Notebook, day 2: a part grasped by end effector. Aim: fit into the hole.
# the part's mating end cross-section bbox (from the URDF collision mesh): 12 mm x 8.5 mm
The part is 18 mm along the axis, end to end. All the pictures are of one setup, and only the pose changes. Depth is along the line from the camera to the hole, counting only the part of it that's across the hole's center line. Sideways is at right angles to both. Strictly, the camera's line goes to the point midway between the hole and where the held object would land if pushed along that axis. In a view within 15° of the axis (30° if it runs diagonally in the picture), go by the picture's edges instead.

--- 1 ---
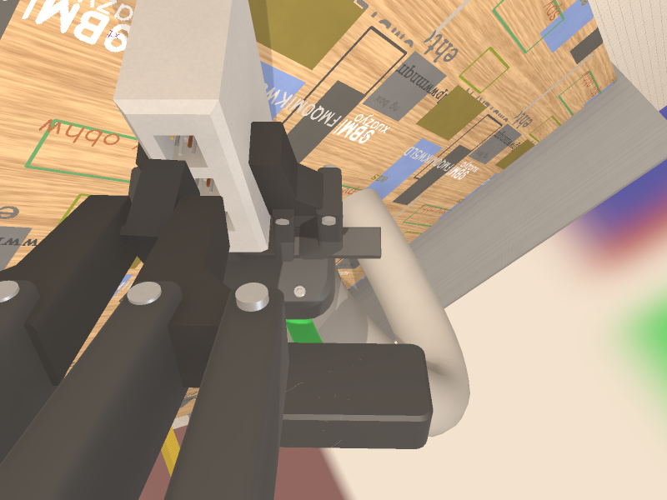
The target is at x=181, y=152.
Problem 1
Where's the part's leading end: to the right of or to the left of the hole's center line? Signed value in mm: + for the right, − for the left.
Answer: -0.8

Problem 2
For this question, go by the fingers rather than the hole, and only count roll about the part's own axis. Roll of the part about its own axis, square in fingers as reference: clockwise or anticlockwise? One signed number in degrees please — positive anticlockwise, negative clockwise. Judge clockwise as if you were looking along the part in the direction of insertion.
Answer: -0.1

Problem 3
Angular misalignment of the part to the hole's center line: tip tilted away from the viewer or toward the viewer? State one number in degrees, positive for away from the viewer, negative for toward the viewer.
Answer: 1.1

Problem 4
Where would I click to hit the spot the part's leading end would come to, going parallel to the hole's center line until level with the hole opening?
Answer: x=178, y=146

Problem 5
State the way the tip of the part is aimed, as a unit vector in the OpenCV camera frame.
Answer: [0.07, -0.89, 0.44]

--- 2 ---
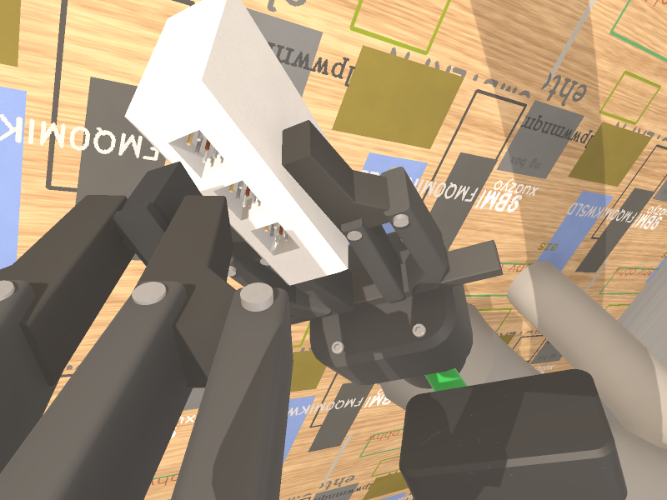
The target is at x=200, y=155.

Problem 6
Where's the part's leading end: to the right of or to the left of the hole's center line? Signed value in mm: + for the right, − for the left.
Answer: -2.5

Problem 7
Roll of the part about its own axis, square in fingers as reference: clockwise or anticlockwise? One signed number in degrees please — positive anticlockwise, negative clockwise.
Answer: 20.9

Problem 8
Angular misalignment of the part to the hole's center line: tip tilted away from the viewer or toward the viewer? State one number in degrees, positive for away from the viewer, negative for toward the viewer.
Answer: 7.8

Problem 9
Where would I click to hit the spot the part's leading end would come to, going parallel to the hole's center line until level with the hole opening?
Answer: x=188, y=155

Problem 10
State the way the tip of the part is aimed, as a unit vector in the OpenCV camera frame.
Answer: [0.11, -0.65, 0.75]

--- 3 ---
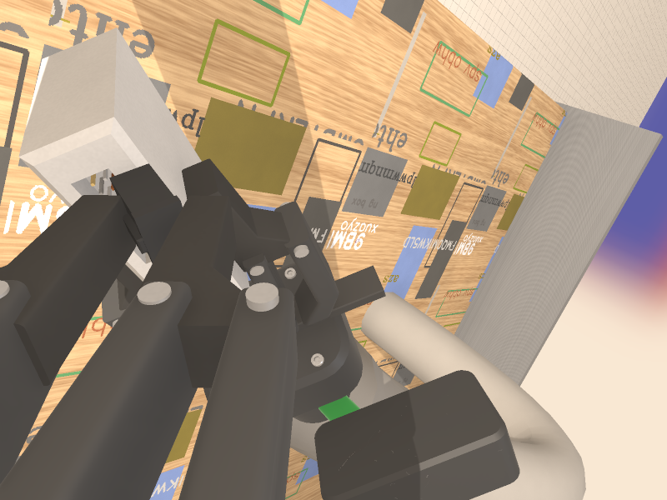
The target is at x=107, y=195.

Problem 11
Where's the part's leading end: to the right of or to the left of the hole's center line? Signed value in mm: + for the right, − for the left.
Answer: 6.3

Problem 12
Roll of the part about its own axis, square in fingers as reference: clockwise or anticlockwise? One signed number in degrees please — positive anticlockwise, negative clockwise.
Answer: 3.4

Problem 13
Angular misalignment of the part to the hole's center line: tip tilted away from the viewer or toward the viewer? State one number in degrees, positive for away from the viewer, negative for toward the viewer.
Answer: 11.0

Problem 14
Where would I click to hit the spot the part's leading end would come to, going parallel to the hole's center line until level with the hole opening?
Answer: x=137, y=184

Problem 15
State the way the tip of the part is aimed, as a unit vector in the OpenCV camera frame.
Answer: [-0.56, -0.54, 0.63]

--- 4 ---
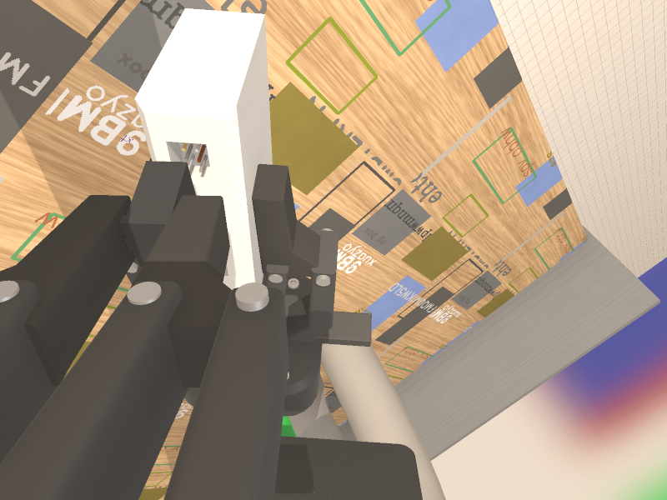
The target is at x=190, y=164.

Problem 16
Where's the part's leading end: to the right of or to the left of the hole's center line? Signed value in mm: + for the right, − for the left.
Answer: -2.2

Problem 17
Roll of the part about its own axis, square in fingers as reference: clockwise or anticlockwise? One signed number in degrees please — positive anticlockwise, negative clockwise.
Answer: -1.7

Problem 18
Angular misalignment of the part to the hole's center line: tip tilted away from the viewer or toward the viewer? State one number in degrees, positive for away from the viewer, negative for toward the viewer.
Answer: -2.0

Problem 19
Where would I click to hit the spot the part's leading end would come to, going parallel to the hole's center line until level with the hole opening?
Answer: x=181, y=161

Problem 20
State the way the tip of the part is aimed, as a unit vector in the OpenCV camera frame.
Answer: [0.02, -0.78, 0.62]

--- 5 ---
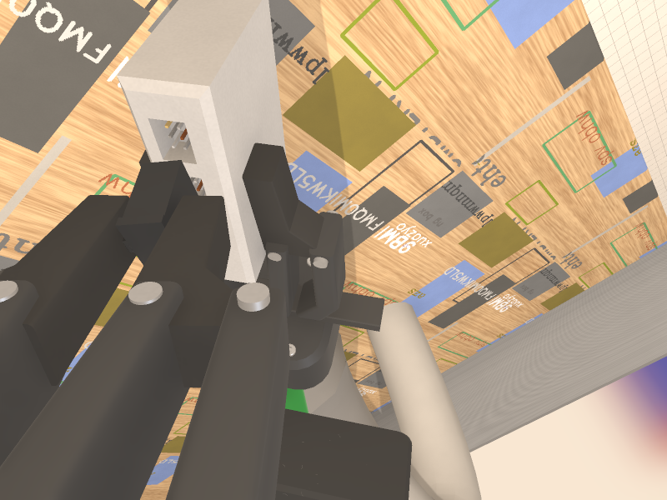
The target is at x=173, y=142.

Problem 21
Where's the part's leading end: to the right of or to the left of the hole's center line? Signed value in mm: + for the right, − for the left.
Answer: 4.2

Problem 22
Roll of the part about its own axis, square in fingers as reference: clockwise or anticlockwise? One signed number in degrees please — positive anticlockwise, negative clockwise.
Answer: 6.6

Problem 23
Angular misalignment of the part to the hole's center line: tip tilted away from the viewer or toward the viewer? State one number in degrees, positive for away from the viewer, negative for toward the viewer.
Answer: 6.3

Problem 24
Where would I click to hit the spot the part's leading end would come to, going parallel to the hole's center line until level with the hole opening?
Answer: x=193, y=144

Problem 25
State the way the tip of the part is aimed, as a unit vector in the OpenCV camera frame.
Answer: [0.02, -0.78, 0.62]

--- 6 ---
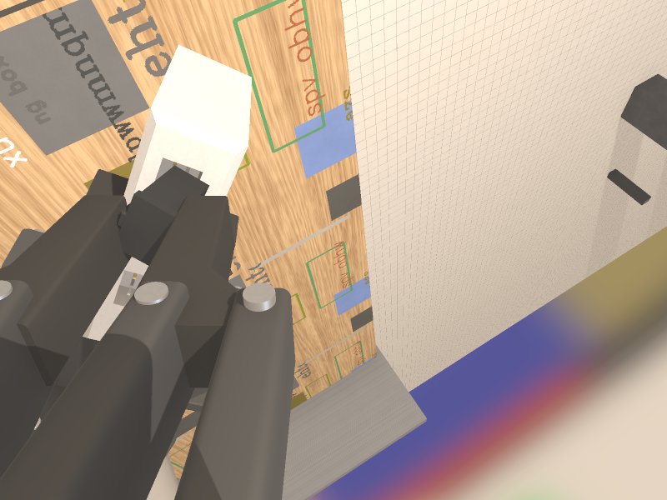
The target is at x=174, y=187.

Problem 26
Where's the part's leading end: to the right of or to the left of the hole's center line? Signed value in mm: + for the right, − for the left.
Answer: 2.2

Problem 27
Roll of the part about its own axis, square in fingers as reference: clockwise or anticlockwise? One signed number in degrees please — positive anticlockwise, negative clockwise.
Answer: -29.9

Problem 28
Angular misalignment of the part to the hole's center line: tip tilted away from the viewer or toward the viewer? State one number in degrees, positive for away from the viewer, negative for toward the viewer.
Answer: 3.0

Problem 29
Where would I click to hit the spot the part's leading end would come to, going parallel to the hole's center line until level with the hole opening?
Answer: x=184, y=192

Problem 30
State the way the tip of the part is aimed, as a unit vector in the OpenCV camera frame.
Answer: [0.15, -0.48, 0.86]

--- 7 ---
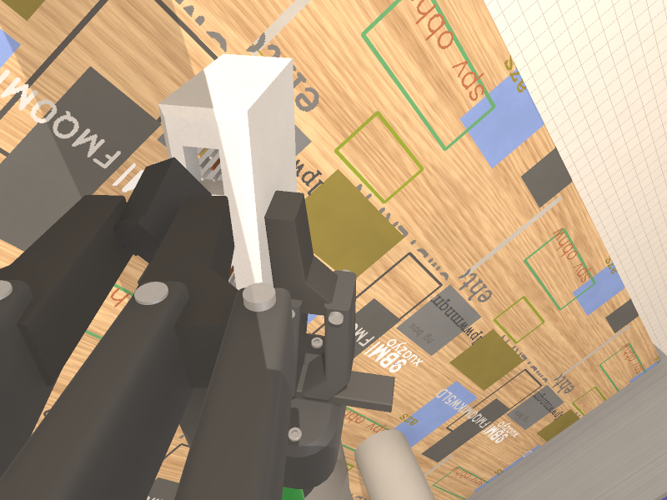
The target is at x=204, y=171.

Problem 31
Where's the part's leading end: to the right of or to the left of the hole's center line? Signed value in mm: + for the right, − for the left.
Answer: -2.8

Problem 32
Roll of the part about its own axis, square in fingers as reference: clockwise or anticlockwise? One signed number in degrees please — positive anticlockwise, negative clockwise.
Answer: 28.6

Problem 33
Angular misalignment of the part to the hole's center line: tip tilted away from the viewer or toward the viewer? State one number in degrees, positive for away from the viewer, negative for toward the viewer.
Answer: -15.4

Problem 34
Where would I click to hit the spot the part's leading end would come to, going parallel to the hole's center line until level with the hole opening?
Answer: x=201, y=155

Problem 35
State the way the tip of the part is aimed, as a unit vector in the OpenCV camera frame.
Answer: [0.18, -0.81, 0.55]

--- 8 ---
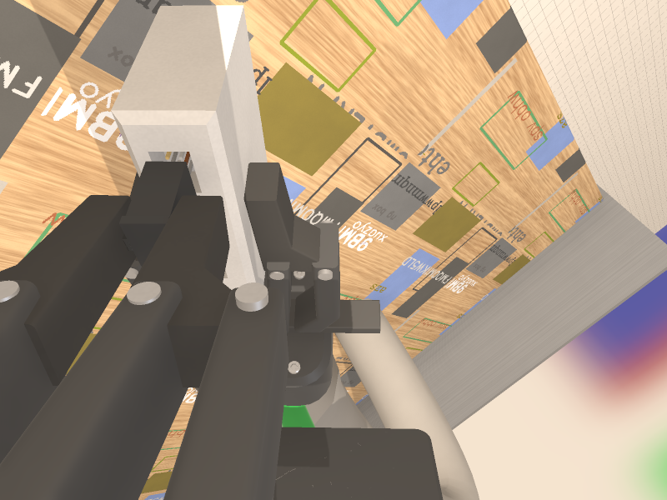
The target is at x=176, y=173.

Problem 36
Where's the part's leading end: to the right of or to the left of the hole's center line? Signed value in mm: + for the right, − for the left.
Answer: 0.0

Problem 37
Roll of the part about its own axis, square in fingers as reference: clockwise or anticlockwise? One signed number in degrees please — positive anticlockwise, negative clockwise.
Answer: 0.0

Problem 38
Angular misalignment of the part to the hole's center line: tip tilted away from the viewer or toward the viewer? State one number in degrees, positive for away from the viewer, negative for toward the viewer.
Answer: 0.0

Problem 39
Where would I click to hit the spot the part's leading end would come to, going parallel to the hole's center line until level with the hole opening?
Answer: x=176, y=173

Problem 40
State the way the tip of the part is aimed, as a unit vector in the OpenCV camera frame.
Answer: [0.02, -0.78, 0.62]
